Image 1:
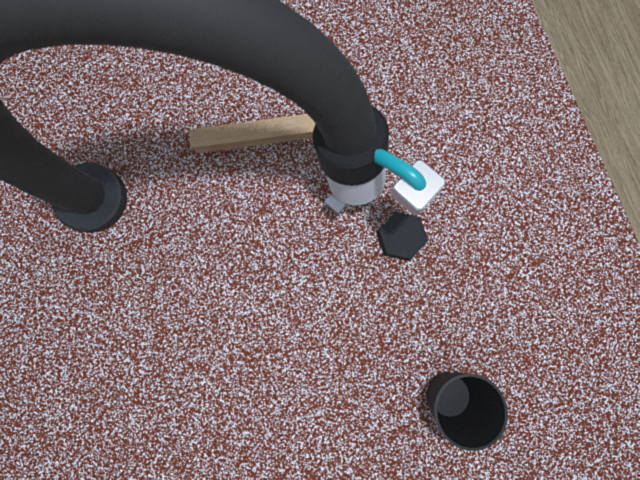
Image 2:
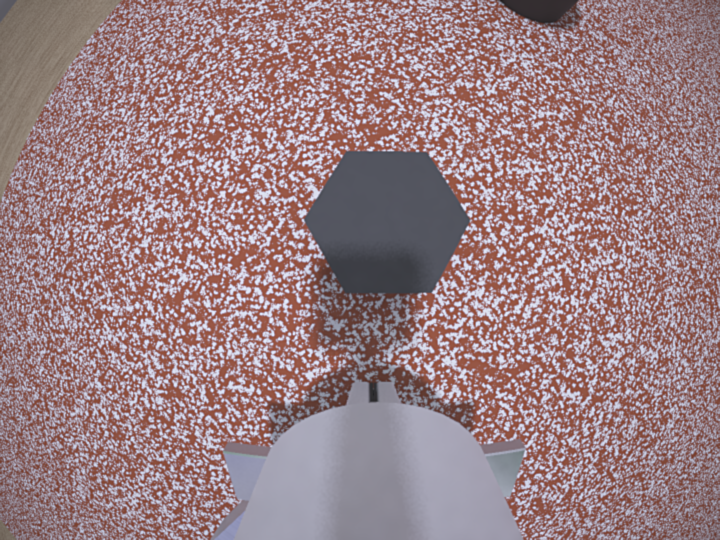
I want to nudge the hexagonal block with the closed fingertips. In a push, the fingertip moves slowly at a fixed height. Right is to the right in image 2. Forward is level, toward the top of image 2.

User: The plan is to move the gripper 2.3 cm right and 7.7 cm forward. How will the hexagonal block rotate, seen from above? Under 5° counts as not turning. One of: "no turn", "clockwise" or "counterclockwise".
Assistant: counterclockwise

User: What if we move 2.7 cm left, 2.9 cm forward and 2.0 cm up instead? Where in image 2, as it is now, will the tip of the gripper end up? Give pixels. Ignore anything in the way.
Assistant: (302, 346)

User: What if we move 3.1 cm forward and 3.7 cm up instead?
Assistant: (375, 350)
